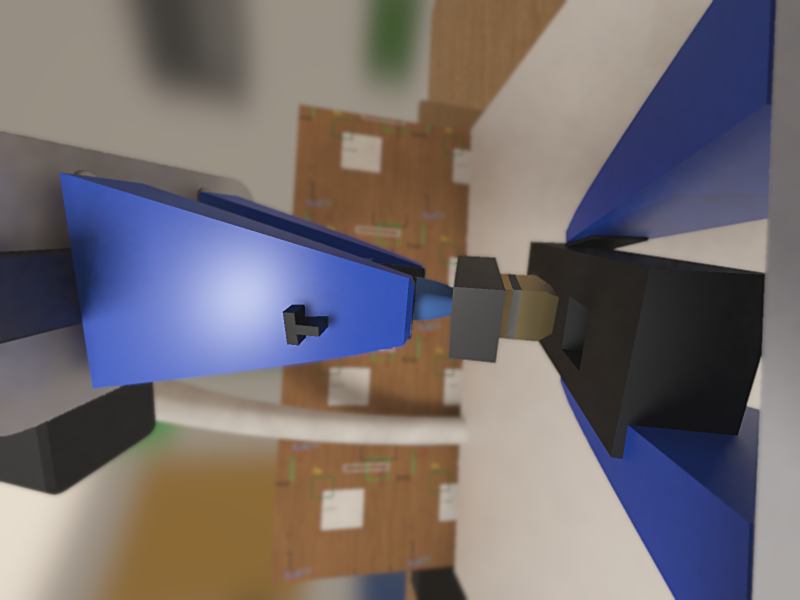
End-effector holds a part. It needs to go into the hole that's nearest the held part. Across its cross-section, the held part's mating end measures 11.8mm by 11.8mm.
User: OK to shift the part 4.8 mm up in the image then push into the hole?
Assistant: Not yet. That move goes the wrong way. Twist the part 9° counterclockwise, as seen from its back end. Move the part 4.8 mm down in the image. Then push it straight in.
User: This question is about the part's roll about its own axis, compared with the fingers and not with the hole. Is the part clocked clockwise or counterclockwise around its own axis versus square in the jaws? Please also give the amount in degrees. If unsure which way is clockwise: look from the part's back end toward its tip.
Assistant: 9° clockwise
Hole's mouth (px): (574, 331)
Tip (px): (550, 308)
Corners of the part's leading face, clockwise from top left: (550, 284), (558, 297), (551, 333), (544, 317)
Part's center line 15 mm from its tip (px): (483, 303)
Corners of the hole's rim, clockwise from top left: (569, 296), (589, 309), (579, 371), (561, 348)
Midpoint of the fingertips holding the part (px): (418, 300)
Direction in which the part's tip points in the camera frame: [0.98, 0.08, -0.18]
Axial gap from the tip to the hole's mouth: 5.1 mm
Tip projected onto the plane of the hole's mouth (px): (574, 310)
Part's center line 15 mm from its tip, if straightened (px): (483, 303)
